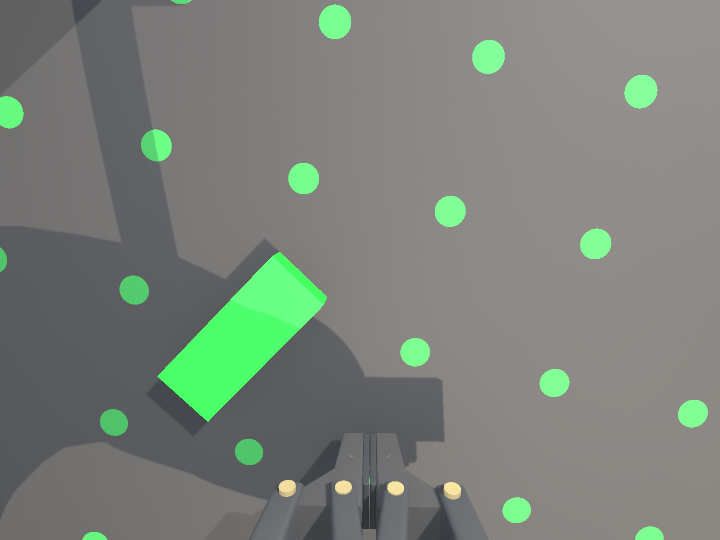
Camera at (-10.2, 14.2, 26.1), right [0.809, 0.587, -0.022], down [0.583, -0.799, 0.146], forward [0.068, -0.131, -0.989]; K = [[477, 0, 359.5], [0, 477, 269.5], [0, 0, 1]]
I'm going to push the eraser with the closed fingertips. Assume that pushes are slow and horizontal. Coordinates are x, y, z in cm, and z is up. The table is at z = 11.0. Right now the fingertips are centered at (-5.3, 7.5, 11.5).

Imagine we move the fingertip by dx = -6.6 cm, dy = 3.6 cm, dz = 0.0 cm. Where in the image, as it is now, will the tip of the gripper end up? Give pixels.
(265, 247)

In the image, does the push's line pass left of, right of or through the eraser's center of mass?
Right of it

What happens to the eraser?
It slides, and turns counterclockwise by about 50° (seen from above).
